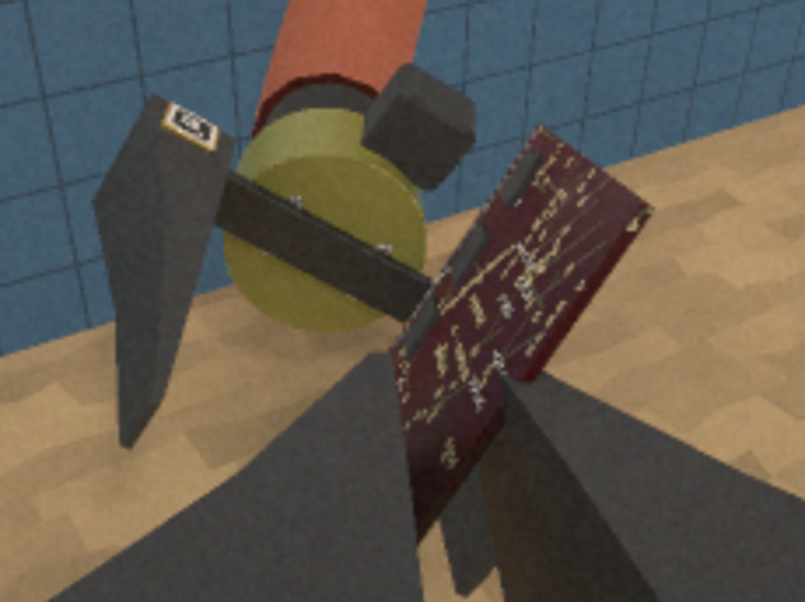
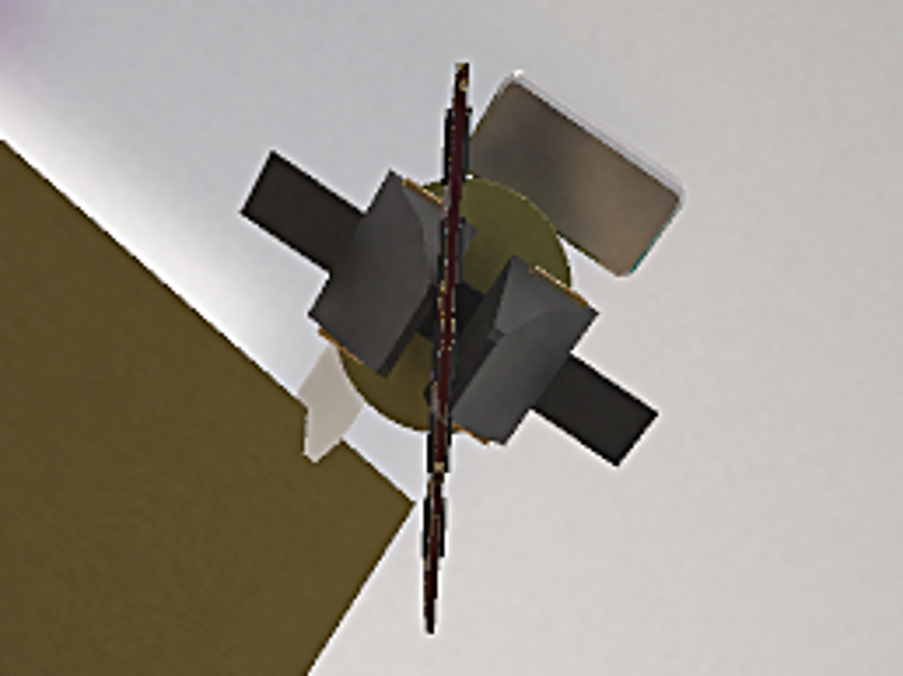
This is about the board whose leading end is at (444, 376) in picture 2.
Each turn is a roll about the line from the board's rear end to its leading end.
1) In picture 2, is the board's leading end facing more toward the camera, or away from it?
Toward
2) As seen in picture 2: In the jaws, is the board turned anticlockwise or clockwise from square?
Anticlockwise
